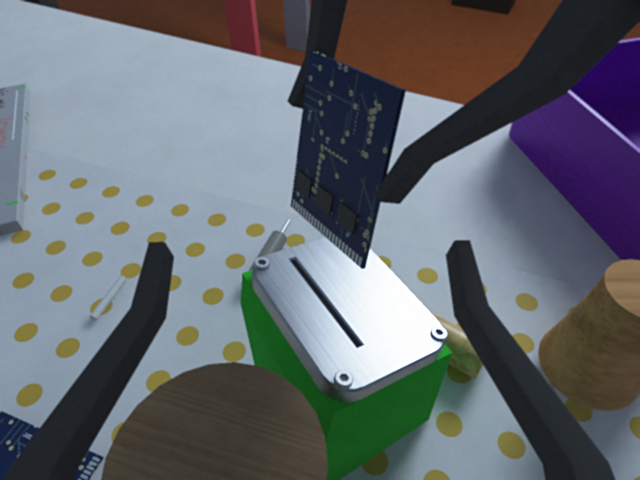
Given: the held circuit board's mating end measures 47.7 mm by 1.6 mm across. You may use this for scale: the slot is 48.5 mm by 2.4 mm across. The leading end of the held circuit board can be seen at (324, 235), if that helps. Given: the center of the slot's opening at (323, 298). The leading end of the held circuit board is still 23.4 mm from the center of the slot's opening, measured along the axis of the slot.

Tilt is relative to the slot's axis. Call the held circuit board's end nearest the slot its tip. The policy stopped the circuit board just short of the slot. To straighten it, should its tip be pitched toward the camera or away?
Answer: Its tip should be pitched away from the camera.

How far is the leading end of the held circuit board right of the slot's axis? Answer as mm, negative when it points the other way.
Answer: -4.7

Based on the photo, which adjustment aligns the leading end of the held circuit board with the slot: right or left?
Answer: right

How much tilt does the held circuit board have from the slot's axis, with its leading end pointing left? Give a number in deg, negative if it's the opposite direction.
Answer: -1.9

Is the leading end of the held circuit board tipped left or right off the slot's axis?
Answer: right

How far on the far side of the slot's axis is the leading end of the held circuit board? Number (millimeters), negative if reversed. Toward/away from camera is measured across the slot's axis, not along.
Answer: 9.5

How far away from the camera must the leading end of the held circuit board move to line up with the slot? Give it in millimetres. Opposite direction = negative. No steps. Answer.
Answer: -9.5

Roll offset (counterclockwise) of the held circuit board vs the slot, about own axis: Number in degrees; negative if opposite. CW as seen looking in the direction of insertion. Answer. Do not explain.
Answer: -0.4

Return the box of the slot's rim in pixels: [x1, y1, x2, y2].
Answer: [290, 257, 362, 346]

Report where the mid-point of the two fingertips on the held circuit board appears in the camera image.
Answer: (339, 148)

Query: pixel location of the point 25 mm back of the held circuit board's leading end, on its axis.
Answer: (335, 172)

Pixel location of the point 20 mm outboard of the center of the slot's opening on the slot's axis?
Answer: (332, 261)

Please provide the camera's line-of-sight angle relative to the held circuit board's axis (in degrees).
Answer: 60.5

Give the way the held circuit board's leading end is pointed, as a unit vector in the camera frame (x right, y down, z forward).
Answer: [-0.14, 0.85, 0.50]

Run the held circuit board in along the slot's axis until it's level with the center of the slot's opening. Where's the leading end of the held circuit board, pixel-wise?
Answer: (315, 279)
